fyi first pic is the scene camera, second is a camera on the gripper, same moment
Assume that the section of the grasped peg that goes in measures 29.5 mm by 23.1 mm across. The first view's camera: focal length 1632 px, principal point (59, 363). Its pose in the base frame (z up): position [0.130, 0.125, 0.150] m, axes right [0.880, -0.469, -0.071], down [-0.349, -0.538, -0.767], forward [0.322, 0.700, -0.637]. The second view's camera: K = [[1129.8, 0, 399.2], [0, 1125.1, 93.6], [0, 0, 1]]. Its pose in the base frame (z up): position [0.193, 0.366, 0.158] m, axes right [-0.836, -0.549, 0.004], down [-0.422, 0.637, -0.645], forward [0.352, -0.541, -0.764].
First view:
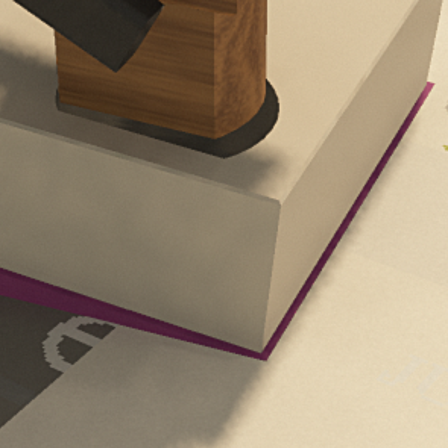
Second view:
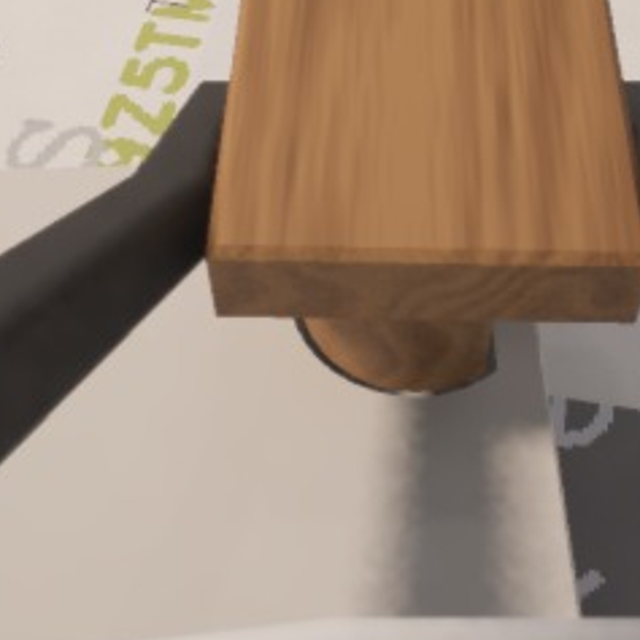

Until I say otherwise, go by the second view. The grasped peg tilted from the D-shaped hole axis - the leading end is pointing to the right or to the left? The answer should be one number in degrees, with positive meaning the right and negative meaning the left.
-2

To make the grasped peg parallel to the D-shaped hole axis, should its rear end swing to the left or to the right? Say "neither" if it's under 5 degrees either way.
neither

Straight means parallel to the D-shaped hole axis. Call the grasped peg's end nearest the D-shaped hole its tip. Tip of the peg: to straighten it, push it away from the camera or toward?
Toward

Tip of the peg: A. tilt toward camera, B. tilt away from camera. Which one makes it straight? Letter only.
A

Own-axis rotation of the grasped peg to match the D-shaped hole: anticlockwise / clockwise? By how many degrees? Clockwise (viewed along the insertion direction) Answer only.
Anticlockwise, 2 degrees

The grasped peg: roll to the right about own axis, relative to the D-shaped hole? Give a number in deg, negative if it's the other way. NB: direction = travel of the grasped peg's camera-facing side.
-2

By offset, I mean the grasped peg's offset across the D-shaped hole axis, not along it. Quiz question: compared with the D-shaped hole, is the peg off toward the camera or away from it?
Toward it
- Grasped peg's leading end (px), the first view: (162, 90)
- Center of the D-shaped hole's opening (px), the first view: (167, 100)
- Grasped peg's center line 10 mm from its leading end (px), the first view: (160, 28)
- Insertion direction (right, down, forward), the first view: [-0.02, 0.74, 0.67]
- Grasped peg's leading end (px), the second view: (414, 286)
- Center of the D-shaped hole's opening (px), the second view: (413, 287)
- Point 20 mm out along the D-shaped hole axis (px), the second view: (414, 186)
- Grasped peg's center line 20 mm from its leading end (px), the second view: (420, 195)
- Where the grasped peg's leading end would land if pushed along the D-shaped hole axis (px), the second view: (413, 293)
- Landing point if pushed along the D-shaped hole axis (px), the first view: (161, 98)
